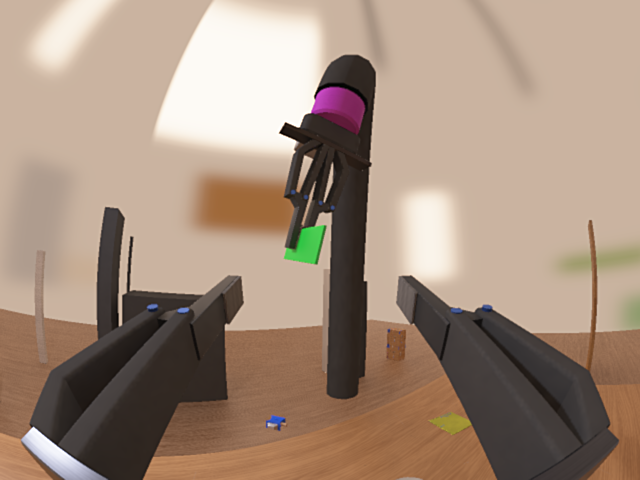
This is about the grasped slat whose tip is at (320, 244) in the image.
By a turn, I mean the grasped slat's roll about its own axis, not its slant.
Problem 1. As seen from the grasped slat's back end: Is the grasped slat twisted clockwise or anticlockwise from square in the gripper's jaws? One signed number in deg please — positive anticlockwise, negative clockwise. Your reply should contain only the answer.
-2
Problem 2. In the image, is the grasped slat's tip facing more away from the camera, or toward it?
toward
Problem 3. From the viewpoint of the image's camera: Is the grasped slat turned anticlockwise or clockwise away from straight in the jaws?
anticlockwise
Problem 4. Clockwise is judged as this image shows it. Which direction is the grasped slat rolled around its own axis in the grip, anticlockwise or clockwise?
anticlockwise
